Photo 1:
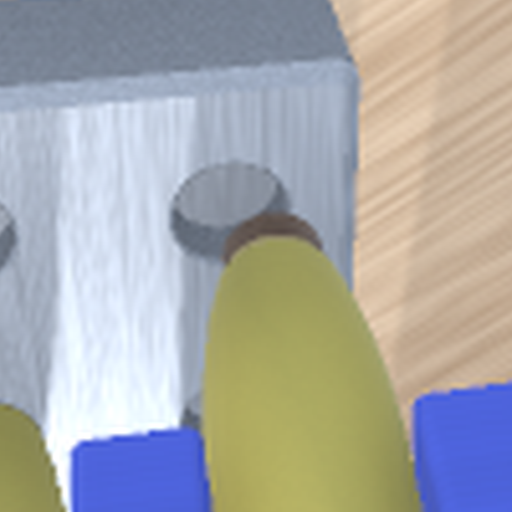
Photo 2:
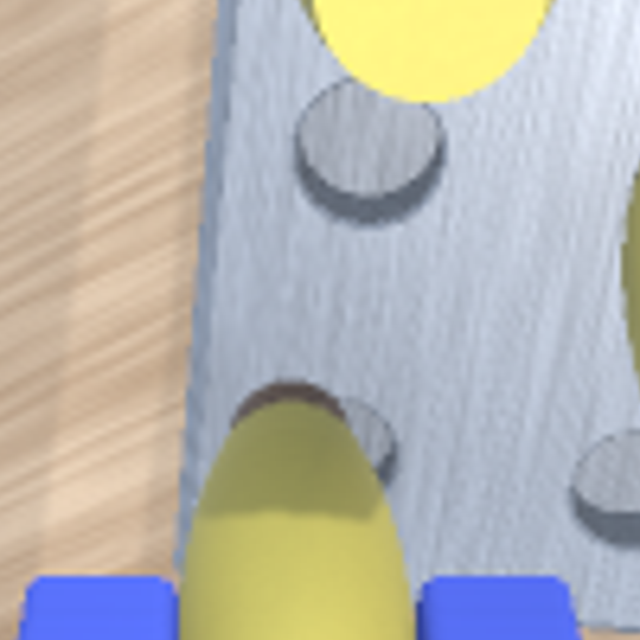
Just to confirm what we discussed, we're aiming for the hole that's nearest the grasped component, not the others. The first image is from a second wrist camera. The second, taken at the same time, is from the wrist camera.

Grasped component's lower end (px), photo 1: (271, 252)
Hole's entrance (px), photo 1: (230, 215)
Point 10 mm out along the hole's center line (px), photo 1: (245, 277)
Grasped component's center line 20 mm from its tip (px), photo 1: (295, 388)
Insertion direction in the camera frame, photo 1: [-0.12, -0.63, 0.77]
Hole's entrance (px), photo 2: (329, 459)
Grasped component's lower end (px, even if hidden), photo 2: (289, 431)
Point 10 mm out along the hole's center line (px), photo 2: (326, 520)
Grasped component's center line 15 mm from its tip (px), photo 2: (292, 526)
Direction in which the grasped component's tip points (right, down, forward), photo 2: [0.00, -0.61, 0.79]
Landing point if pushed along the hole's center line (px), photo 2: (290, 420)
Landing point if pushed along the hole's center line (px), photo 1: (268, 240)

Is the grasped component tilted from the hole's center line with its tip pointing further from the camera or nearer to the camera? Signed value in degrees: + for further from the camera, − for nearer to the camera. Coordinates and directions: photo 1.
0.7

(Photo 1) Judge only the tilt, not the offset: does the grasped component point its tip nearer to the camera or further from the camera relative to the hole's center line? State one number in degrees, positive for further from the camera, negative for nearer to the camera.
0.7

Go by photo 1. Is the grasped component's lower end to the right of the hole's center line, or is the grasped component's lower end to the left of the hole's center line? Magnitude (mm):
2.9 mm right

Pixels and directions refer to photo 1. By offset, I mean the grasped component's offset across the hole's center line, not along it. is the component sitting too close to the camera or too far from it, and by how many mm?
too far from the camera, 3.9 mm

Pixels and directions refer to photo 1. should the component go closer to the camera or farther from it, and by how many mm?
closer to the camera, 3.9 mm

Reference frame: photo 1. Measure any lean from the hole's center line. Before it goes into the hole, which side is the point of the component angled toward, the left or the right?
It's angled toward the right.

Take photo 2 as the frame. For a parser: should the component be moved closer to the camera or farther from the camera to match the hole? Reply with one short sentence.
It should be moved farther from the camera.
